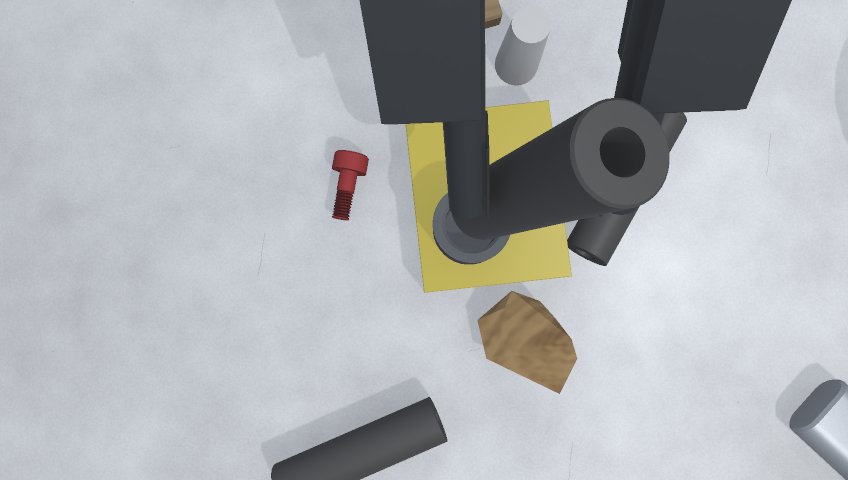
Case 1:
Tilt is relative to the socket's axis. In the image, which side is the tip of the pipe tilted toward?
Left
